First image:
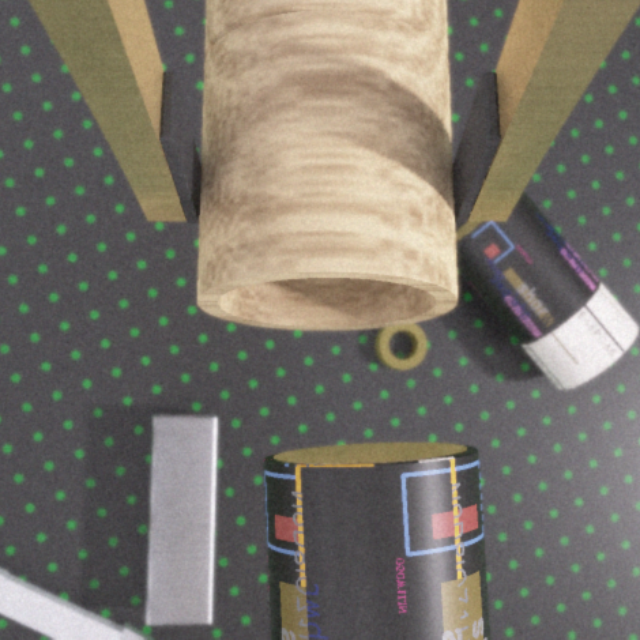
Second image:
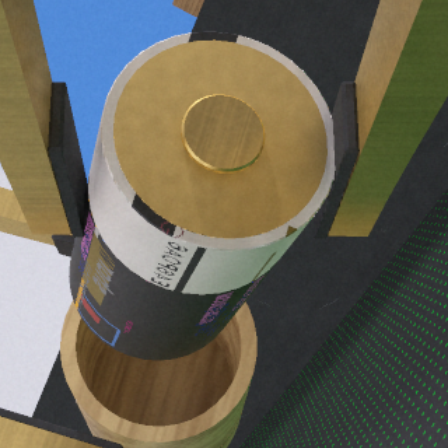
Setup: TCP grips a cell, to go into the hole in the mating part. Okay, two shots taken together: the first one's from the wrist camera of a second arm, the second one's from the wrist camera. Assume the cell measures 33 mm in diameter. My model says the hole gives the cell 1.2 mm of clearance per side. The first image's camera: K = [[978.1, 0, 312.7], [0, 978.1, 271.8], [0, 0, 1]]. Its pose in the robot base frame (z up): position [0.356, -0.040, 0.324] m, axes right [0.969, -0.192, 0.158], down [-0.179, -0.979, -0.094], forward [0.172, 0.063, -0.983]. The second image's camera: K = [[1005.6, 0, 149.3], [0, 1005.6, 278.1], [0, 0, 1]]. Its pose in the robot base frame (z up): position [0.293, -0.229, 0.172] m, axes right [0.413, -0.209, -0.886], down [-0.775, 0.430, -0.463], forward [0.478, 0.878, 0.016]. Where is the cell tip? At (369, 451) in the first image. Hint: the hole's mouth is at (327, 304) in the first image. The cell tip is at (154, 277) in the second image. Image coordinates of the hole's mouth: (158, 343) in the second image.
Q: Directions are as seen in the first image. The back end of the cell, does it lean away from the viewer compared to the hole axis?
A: yes
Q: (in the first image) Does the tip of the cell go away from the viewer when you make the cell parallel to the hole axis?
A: yes
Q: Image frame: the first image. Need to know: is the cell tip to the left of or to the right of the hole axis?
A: right
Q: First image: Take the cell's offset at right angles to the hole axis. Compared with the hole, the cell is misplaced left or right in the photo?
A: Right
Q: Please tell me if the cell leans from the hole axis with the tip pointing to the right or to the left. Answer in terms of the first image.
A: left
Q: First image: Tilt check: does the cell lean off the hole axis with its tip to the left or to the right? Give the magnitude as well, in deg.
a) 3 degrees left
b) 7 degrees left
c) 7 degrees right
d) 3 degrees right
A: a
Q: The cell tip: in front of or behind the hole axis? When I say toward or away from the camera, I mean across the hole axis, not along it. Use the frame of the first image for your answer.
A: in front
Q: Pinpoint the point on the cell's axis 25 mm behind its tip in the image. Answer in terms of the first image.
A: (379, 618)
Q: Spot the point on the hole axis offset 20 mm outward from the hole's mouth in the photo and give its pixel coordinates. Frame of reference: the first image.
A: (327, 429)
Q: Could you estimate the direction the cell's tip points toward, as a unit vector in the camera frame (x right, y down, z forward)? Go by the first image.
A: [-0.05, -0.99, 0.09]
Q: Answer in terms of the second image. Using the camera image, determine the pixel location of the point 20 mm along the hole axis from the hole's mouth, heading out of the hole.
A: (156, 317)
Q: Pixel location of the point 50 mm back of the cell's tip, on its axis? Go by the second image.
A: (205, 169)
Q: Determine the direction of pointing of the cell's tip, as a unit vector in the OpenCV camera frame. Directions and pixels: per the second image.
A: [-0.15, 0.31, 0.94]
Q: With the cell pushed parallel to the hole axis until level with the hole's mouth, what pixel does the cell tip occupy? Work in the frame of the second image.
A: (157, 313)
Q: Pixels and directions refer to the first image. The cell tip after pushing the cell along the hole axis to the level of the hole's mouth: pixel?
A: (367, 301)
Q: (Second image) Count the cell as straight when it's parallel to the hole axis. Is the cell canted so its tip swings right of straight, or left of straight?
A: Left
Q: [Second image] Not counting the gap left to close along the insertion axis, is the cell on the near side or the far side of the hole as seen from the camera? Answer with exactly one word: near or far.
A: far
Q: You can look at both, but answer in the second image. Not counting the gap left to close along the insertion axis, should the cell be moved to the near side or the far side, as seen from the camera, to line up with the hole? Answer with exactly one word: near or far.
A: near
